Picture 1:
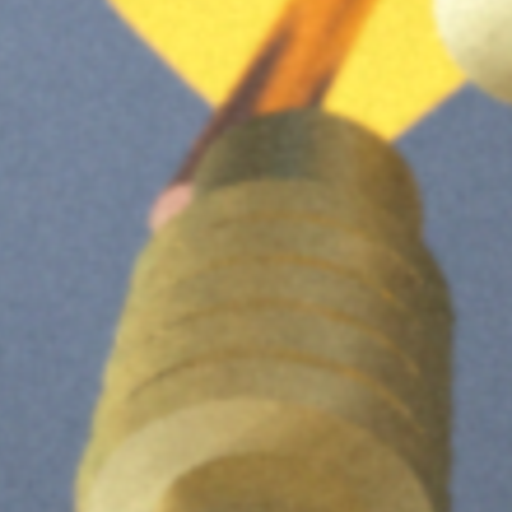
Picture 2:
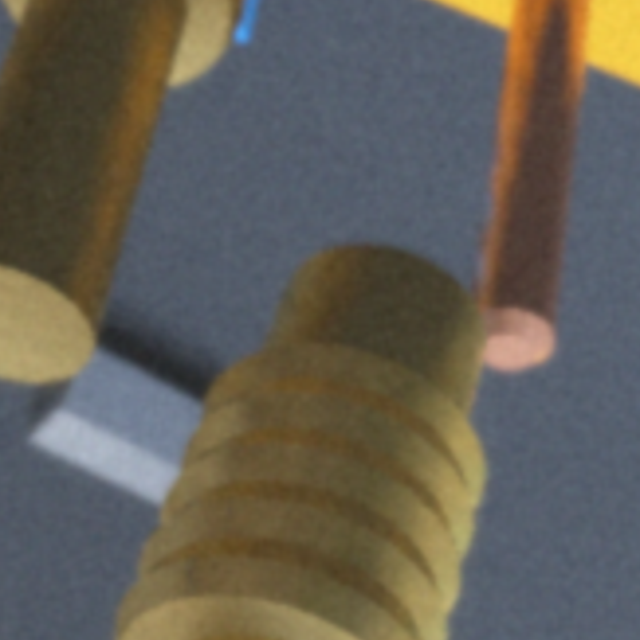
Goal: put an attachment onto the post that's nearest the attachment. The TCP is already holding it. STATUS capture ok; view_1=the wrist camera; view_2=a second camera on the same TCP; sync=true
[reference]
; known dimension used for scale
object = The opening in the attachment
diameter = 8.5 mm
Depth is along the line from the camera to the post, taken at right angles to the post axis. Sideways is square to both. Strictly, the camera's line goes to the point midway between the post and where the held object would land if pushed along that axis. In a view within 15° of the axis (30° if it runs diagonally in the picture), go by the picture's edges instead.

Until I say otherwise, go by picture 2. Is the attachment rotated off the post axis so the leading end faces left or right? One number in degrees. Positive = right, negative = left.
5
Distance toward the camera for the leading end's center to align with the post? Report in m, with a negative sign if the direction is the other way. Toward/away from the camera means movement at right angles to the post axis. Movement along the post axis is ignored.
-0.0058
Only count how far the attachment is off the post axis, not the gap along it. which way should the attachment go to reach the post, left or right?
right
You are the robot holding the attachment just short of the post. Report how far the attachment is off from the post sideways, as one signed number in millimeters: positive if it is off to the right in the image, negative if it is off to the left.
-10.5 mm
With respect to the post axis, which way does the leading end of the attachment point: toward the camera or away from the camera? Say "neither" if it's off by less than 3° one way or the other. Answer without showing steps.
Away
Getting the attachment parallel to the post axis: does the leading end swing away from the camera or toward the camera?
Toward
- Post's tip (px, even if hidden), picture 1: (194, 239)
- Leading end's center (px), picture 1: (308, 209)
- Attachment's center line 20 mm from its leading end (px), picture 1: (287, 361)
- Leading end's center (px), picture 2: (384, 326)
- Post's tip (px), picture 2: (507, 352)
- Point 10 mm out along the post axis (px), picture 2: (495, 444)
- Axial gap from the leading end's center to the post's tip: 0.0042 m
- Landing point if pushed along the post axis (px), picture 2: (391, 287)
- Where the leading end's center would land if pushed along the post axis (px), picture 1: (321, 182)
